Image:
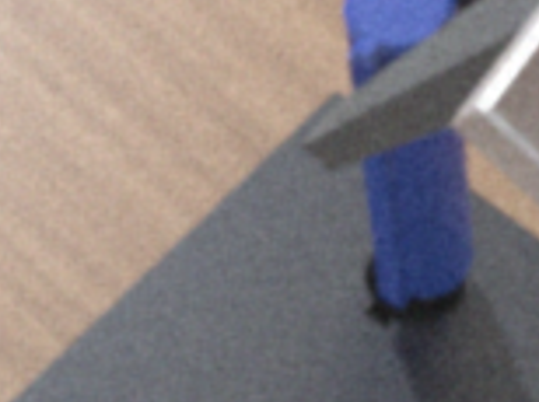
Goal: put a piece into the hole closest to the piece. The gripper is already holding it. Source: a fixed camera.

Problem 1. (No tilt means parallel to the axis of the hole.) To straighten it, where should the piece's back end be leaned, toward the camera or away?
It should be leaned away from the camera.
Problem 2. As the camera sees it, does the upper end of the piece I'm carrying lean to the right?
No
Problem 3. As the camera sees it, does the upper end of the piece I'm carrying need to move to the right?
Yes
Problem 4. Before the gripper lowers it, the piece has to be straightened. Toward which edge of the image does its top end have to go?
Right
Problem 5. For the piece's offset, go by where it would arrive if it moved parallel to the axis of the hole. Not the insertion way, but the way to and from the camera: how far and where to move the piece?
1.1 mm closer to the camera
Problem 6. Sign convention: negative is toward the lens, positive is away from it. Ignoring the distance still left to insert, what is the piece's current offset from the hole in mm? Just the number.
1.1
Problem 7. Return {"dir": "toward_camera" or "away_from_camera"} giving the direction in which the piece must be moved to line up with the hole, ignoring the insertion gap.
{"dir": "toward_camera"}
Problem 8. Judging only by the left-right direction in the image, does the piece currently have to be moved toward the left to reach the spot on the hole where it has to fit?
Yes
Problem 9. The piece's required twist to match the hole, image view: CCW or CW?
CW
